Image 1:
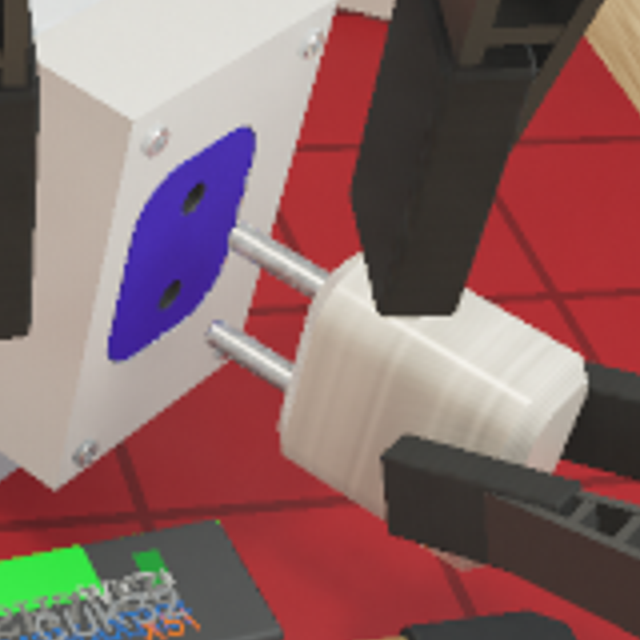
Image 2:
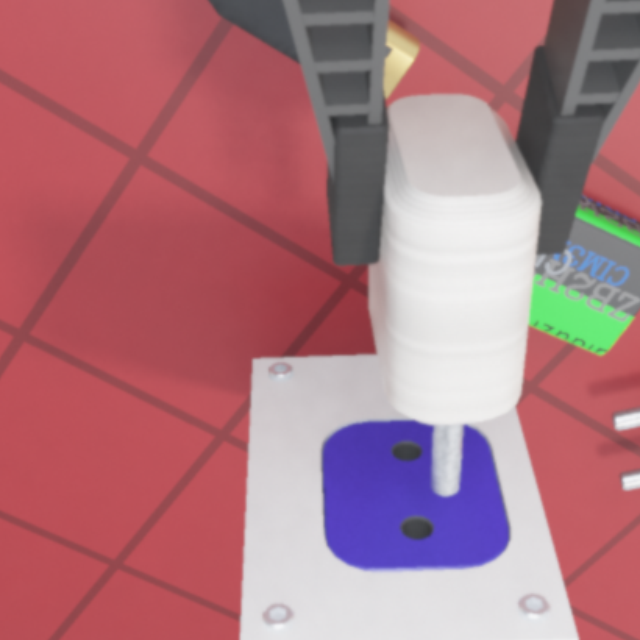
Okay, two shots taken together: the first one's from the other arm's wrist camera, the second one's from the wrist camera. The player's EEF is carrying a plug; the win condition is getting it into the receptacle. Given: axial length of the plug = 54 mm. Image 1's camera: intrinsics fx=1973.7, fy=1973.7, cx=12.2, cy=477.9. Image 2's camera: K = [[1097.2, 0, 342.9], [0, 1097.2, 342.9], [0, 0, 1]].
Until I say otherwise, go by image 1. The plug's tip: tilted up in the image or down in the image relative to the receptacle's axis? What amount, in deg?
Down, 1°

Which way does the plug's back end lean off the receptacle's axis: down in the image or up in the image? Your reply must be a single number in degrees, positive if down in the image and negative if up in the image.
-1

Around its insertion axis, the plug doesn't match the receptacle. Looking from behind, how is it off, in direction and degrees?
Counter-clockwise by 2°

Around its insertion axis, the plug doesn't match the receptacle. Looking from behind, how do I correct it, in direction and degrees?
Clockwise by 2°

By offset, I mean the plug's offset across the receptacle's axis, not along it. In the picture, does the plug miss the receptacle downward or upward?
It misses downward in the picture.

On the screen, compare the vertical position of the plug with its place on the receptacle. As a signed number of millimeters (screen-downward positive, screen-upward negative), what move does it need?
-1.1 mm

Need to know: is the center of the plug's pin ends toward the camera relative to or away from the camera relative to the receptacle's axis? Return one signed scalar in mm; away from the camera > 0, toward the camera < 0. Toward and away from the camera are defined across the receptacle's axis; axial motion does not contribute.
-3.7

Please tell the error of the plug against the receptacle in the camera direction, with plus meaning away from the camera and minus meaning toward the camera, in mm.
-3.7 mm

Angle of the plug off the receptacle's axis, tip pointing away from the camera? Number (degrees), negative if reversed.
1
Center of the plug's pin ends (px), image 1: (222, 283)
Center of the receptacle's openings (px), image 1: (181, 248)
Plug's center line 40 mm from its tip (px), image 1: (448, 423)
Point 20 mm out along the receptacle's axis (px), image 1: (286, 315)
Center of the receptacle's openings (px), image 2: (411, 487)
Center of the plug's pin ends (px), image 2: (435, 447)
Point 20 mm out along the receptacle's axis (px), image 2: (414, 394)
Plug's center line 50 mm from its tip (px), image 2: (449, 170)
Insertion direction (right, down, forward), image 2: [0.01, 0.82, 0.57]
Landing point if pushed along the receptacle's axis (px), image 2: (433, 493)
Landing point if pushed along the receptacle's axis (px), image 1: (169, 249)

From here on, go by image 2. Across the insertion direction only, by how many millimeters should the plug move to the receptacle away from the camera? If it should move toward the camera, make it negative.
+1.2 mm

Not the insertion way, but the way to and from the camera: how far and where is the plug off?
1.2 mm too close to the camera
